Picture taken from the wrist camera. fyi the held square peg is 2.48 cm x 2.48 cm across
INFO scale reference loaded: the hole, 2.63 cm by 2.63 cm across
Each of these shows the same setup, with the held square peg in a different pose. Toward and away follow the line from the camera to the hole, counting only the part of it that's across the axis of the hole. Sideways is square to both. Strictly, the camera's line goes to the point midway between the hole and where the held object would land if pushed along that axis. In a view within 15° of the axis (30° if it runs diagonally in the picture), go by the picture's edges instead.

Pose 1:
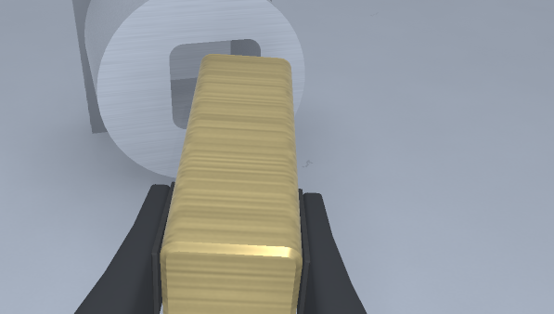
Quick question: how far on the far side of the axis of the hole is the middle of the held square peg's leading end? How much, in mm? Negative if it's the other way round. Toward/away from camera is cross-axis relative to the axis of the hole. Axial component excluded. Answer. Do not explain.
3.3
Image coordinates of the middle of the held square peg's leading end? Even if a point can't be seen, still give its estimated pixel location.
(244, 95)
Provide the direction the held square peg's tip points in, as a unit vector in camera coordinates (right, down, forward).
[0.00, -0.61, 0.79]

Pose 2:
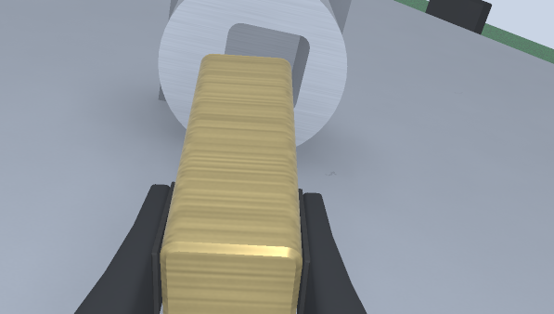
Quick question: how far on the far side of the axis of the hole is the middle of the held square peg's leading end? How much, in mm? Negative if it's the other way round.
-1.7
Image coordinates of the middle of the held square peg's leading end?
(244, 95)
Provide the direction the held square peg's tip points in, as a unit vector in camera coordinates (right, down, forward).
[0.00, -0.61, 0.79]

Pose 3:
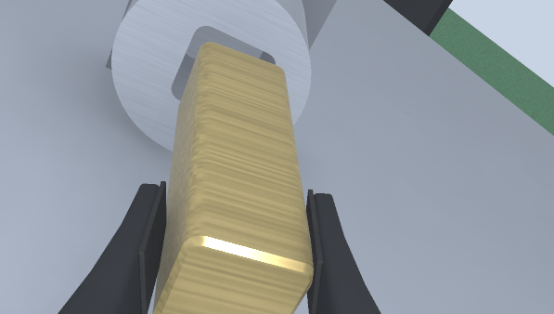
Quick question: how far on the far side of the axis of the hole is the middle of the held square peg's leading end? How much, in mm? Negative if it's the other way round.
-4.3
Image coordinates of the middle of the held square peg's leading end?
(230, 91)
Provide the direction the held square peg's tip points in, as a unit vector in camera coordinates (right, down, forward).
[-0.06, -0.63, 0.77]

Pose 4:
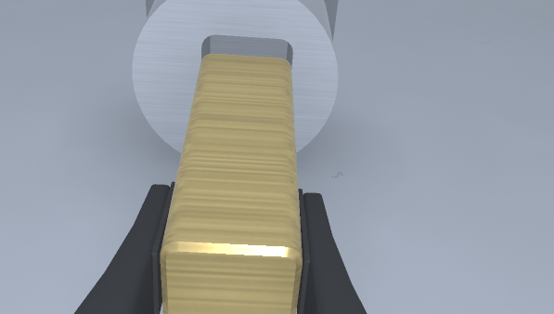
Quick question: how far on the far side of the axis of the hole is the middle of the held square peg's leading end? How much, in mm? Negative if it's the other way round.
0.0
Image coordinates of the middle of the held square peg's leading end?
(244, 95)
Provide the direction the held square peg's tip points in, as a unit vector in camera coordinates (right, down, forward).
[0.00, -0.61, 0.79]

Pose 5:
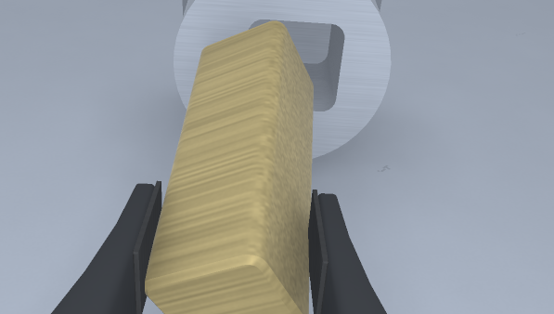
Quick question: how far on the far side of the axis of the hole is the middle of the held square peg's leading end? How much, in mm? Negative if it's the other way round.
-1.2
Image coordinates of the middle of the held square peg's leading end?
(258, 69)
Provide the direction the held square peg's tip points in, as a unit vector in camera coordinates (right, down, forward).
[0.05, -0.72, 0.69]

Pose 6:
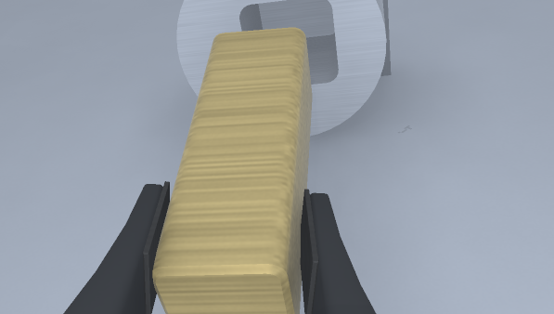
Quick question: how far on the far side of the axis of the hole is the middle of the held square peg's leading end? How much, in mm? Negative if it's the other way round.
2.0
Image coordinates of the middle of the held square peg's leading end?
(264, 68)
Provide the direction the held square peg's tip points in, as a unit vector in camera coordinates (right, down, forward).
[0.07, -0.72, 0.69]

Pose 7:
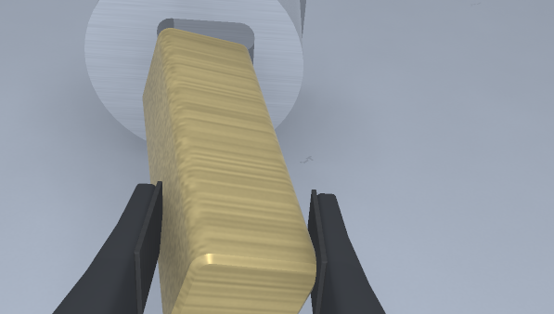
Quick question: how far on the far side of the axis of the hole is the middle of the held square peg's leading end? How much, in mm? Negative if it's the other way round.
0.8
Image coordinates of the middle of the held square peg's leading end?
(194, 74)
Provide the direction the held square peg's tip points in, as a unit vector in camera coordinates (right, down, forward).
[-0.20, -0.69, 0.69]

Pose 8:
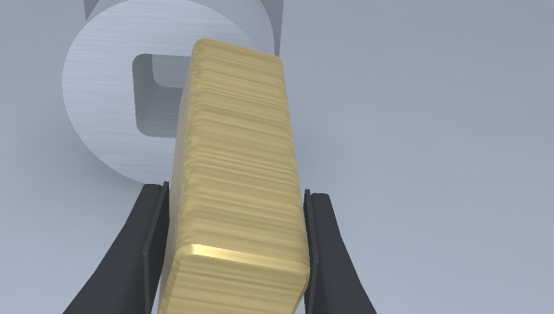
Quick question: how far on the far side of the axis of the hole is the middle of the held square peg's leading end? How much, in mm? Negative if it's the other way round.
-8.9
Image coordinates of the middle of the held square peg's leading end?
(230, 84)
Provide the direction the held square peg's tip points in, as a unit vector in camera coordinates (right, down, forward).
[-0.06, -0.66, 0.75]
